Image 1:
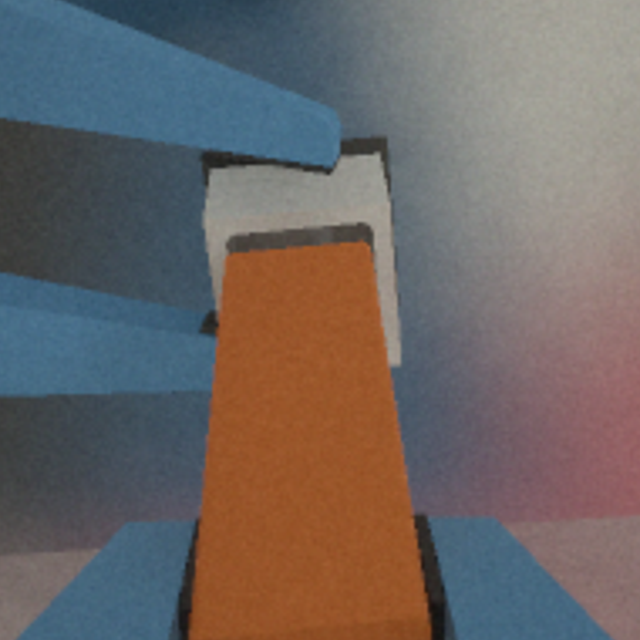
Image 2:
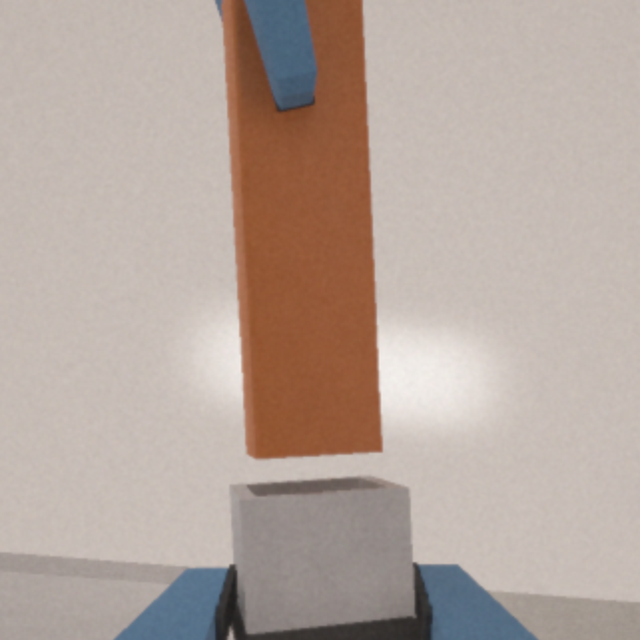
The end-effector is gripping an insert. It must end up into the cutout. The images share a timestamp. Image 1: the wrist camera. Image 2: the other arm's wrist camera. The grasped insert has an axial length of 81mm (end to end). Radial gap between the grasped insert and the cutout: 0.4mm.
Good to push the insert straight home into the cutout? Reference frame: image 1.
Yes. It's lined up and straight, so push it straight in.
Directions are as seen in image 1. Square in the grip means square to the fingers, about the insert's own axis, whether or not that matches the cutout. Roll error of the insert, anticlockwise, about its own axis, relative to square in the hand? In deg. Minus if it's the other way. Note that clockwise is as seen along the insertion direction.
5
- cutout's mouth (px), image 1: (305, 294)
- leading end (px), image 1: (304, 312)
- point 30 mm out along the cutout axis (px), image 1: (310, 396)
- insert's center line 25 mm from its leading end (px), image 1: (307, 400)
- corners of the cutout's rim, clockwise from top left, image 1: (224, 235), (372, 221), (382, 351), (242, 364)
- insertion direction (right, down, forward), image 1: [-0.06, -0.45, 0.89]
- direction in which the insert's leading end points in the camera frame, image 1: [-0.06, -0.45, 0.89]
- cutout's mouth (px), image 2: (312, 485)
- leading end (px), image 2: (310, 453)
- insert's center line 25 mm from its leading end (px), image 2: (303, 309)
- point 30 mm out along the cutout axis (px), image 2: (303, 315)
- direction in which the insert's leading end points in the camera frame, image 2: [0.05, 1.00, 0.05]
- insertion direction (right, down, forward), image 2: [0.05, 1.00, 0.05]
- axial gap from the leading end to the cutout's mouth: 0.0059 m
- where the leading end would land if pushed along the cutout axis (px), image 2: (312, 486)
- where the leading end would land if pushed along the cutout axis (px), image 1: (303, 295)
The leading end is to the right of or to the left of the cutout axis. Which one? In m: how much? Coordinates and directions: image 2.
0.0001 m right
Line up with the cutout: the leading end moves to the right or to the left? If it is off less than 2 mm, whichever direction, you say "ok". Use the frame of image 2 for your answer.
ok
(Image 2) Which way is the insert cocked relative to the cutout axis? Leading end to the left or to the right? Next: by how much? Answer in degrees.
0°
